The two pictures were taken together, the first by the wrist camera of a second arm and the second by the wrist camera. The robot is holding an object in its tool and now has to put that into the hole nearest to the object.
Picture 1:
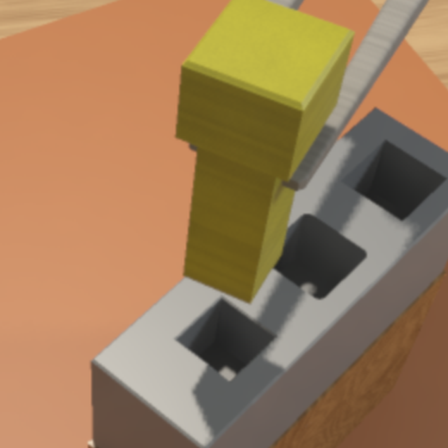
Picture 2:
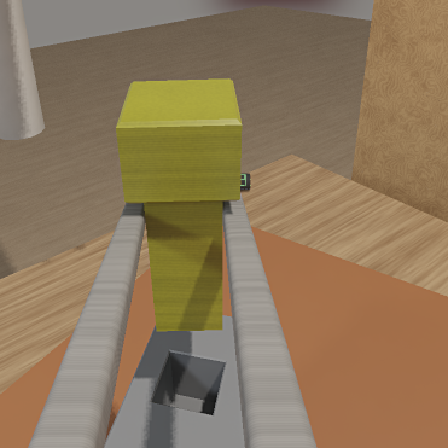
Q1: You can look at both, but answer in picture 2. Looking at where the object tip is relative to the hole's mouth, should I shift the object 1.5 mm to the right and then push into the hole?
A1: No. That move goes the wrong way. Swing the object's back end 3° away from the viewer, pivoting on its bottom. Turn it 14° clockwise, as seen from its back end. Shift the object 1.5 mm to the left. Then push it straight in.
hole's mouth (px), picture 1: (225, 337)
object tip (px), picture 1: (232, 264)
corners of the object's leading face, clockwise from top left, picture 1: (215, 226), (281, 254), (250, 304), (182, 275)
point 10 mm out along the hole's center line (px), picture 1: (229, 317)
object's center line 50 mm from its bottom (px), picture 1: (257, 116)
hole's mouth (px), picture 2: (189, 380)
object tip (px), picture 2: (189, 305)
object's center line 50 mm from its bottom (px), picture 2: (183, 166)
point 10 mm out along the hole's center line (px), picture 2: (188, 360)
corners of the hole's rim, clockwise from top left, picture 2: (170, 350), (225, 361), (212, 414), (151, 400)
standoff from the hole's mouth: 33.6 mm
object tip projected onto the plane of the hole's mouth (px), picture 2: (194, 378)
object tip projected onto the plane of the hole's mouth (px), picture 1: (220, 337)
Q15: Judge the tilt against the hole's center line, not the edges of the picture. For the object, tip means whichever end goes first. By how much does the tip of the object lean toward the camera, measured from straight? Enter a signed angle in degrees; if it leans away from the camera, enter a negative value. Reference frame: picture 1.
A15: 3°
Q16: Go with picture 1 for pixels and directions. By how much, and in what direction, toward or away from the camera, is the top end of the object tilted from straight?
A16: 3° away from the camera
